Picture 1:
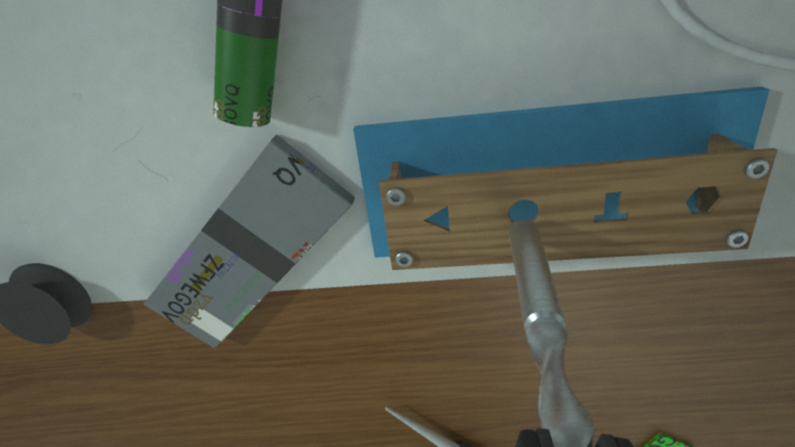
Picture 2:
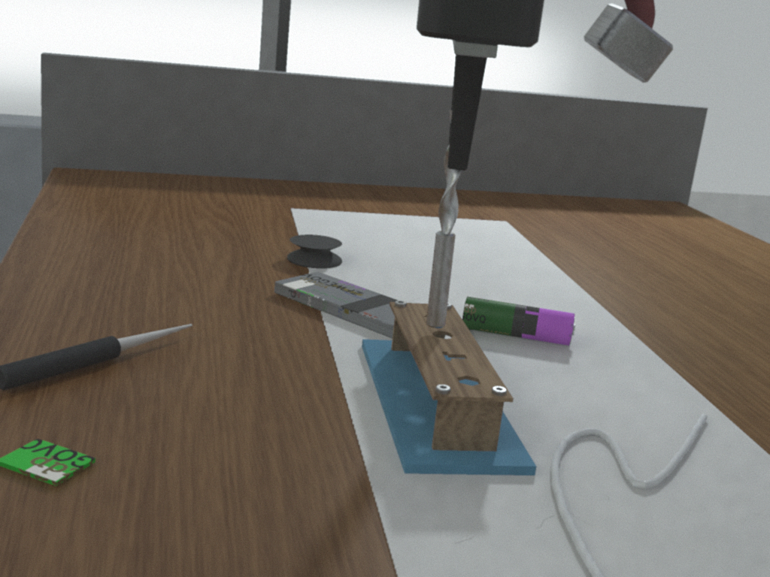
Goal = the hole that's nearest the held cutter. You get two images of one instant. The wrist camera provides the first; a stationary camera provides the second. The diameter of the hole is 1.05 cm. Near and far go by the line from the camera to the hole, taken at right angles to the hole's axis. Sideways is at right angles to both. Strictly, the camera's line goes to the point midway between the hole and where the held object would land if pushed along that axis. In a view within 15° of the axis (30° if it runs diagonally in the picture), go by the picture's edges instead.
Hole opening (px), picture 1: [524, 213]
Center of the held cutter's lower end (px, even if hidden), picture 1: [523, 230]
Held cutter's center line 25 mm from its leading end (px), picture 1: [532, 271]
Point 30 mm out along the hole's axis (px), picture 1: [542, 259]
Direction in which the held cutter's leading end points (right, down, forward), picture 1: [0.13, -0.48, 0.87]
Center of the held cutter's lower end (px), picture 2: [435, 326]
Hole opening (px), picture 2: [442, 334]
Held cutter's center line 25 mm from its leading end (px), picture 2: [440, 280]
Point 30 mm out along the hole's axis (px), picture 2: [449, 281]
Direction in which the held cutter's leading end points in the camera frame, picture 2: [-0.09, 0.97, 0.24]
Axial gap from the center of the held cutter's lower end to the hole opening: 4.4 mm
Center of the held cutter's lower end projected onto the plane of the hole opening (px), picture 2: [434, 333]
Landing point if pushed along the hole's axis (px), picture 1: [521, 224]
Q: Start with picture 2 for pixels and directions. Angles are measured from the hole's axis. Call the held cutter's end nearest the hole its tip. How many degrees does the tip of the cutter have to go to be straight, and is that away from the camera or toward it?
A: 3.8°, away from the camera
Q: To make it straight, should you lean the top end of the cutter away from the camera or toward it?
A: toward
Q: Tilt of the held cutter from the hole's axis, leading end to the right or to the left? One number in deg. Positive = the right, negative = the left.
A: +0.7
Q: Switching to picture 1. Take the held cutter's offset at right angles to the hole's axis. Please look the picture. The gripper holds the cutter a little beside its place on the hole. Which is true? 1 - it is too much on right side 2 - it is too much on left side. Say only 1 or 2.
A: 2
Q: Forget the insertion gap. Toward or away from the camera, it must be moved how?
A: Toward the camera
